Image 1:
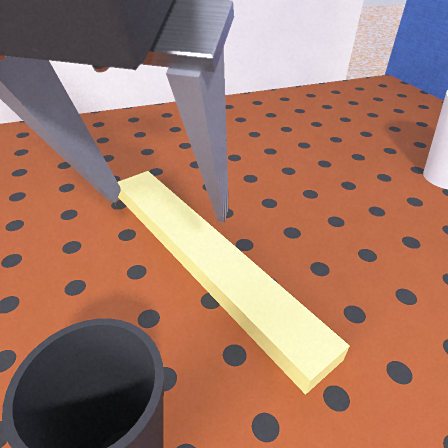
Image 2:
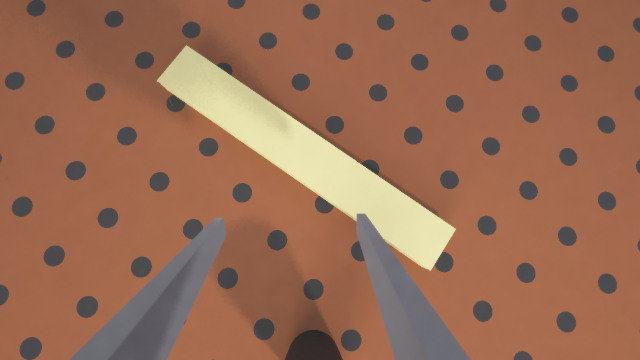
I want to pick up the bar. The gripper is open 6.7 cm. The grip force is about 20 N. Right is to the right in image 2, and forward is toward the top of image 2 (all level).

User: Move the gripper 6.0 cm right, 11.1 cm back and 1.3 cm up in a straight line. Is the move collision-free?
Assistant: Yes
